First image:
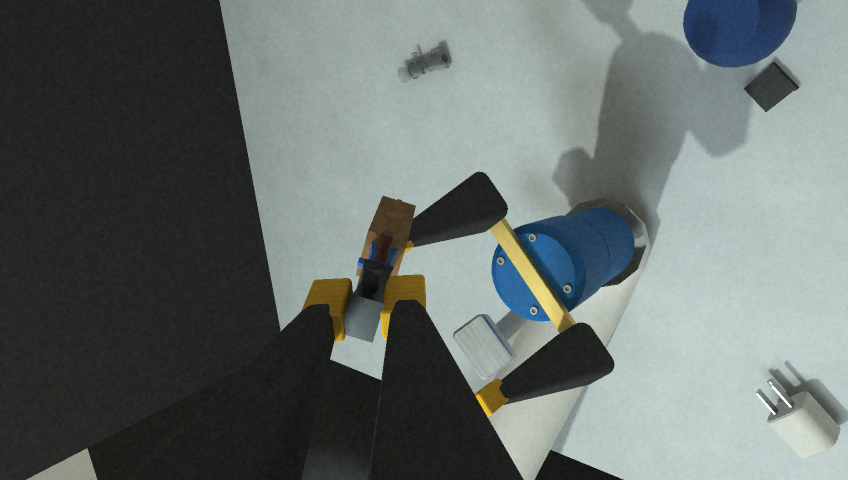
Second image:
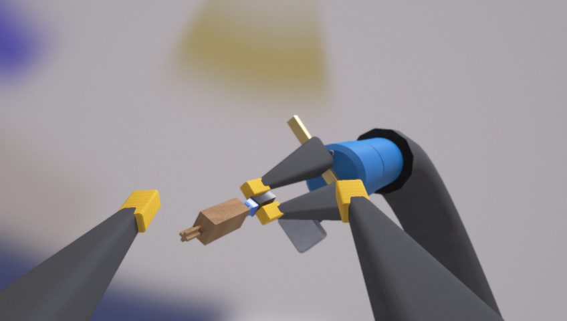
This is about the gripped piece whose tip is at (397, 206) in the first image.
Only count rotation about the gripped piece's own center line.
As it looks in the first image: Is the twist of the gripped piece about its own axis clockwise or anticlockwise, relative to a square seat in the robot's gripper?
clockwise

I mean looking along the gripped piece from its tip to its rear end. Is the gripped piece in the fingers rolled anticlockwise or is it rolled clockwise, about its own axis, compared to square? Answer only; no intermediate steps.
anticlockwise

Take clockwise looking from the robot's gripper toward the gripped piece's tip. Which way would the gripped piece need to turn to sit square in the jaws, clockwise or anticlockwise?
anticlockwise

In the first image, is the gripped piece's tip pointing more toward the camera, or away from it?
away
